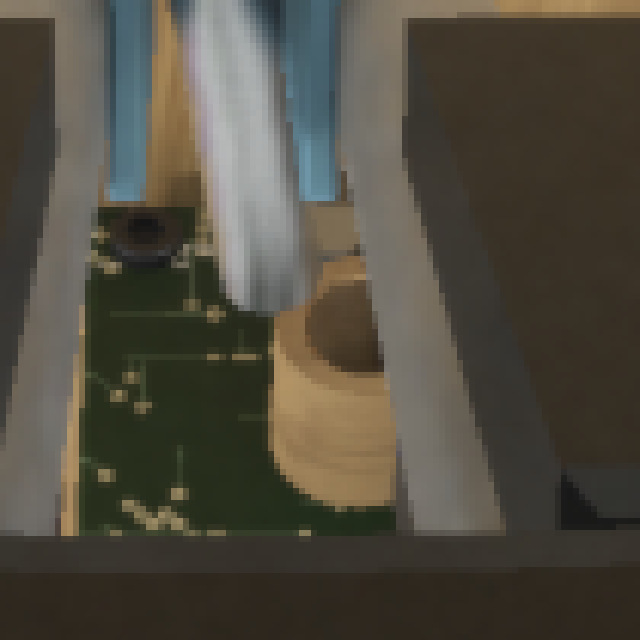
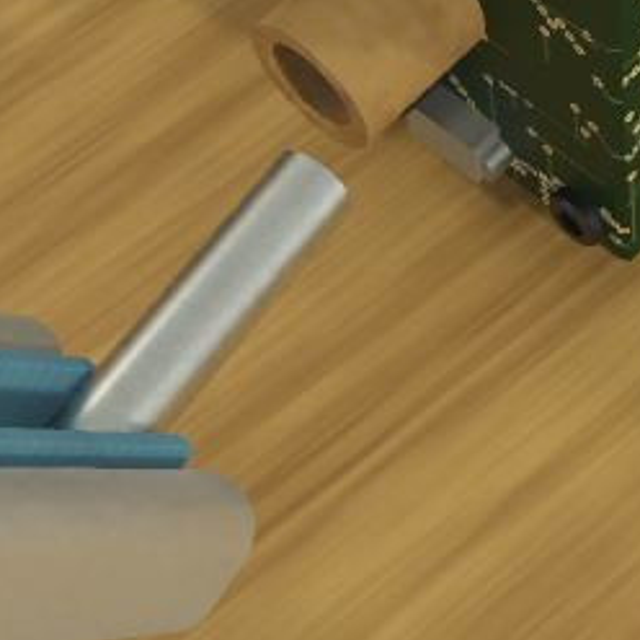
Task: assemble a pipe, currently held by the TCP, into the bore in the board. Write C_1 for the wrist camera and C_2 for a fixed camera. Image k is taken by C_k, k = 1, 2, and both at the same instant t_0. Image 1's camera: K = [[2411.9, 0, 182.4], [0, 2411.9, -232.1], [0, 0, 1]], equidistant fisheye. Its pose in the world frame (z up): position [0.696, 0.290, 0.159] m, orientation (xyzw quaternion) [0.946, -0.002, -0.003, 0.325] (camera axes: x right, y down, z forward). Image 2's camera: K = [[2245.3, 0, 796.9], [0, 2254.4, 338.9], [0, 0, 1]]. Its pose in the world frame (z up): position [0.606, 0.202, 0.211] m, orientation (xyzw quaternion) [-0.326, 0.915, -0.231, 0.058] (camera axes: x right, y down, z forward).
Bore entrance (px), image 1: (365, 324)
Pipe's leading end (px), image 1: (271, 273)
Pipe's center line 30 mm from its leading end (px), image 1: (226, 9)
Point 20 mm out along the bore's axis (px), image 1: (378, 162)
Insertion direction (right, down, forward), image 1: [0.00, 0.79, 0.61]
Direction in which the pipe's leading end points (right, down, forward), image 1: [0.13, 0.78, 0.61]
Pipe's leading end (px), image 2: (317, 182)
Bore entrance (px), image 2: (309, 87)
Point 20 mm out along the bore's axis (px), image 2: (152, 228)
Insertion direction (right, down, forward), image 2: [0.62, -0.68, 0.39]
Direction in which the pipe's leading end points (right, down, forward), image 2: [0.52, -0.74, 0.42]
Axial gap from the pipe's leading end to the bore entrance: 7.1 mm
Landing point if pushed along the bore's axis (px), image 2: (370, 132)
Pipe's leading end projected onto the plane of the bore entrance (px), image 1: (269, 328)
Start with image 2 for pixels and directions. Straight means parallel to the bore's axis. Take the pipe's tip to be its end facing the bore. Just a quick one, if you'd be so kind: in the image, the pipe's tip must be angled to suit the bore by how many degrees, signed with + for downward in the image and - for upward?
+6°
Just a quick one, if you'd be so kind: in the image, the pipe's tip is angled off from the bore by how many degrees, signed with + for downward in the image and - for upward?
-6°
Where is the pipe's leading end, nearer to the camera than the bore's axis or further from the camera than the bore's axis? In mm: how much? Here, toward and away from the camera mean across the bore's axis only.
Nearer, 4.2 mm
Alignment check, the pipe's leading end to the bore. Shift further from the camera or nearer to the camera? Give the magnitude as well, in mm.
Further, 4.2 mm
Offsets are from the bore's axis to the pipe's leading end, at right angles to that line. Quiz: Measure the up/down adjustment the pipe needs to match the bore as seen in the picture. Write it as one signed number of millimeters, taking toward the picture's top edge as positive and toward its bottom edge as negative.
+6.8 mm
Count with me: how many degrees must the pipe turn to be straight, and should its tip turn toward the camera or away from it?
4 degrees, toward the camera.
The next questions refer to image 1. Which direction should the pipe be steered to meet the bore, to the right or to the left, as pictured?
It should be steered to the right.
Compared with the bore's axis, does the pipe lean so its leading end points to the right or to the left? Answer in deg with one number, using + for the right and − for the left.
7
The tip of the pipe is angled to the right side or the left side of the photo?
It is angled to the right side.
